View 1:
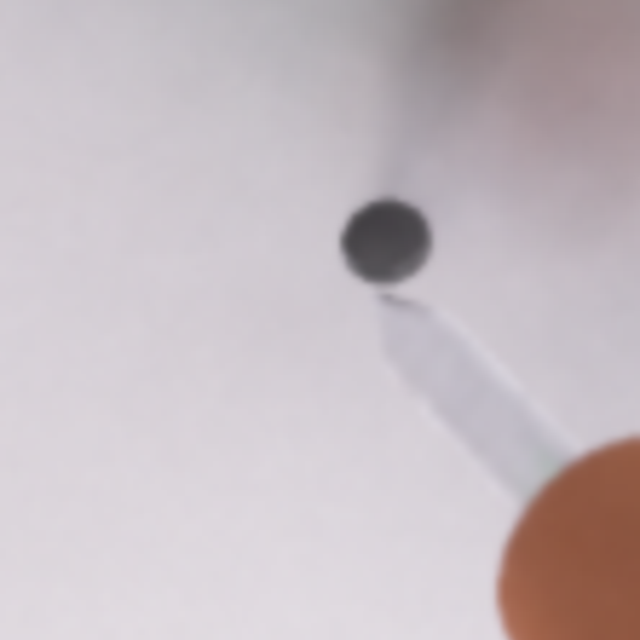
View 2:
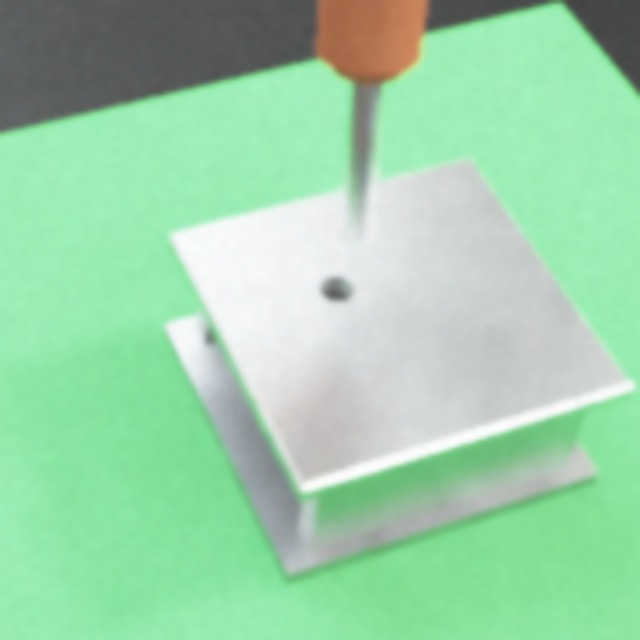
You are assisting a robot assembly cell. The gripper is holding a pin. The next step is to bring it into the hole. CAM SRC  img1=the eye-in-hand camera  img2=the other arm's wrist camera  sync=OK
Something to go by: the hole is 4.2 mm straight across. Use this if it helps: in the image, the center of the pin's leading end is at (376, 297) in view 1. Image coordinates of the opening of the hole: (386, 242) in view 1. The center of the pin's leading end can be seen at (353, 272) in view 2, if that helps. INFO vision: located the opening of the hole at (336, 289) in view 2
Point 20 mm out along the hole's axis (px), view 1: (414, 398)
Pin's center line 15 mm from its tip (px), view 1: (505, 434)
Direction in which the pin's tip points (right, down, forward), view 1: [-0.52, -0.30, 0.80]
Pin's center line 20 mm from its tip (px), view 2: (364, 116)
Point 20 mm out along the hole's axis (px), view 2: (356, 170)
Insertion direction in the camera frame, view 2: [-0.04, 0.66, 0.75]
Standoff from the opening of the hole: 3.1 mm
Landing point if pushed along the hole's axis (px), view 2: (350, 289)
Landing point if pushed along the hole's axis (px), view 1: (372, 274)

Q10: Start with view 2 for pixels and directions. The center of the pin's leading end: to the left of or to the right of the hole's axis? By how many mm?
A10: 1.7 mm right

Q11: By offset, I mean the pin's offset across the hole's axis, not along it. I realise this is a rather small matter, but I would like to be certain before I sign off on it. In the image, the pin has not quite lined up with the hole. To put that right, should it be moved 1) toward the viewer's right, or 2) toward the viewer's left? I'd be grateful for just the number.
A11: 2

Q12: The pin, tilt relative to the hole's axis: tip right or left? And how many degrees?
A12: 5.2 deg right

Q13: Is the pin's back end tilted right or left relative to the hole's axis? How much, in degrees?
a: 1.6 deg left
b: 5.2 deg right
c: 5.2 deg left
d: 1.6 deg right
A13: c

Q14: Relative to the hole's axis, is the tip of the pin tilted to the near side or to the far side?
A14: Near side

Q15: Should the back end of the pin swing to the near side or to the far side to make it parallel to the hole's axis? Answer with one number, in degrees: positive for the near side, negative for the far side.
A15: 18.3

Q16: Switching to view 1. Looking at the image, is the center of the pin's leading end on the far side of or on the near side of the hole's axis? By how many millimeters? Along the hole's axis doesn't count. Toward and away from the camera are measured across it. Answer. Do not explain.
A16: 1.4 mm to the far side

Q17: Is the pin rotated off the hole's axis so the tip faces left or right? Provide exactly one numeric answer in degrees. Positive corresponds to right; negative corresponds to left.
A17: -17.2

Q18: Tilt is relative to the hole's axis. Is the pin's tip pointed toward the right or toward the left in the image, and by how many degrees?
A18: Toward the left, 17.2°
